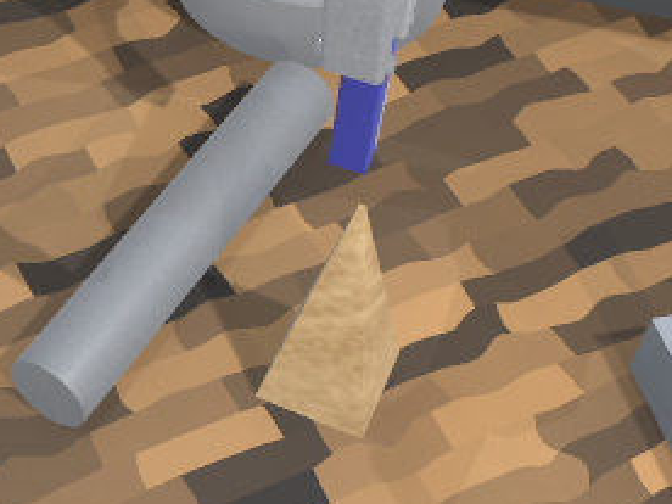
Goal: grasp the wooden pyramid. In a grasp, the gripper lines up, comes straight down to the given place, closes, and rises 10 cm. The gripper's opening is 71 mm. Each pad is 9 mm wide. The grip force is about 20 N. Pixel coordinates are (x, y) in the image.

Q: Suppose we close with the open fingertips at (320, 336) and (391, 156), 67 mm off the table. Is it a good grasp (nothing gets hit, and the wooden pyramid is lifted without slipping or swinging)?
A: Yes
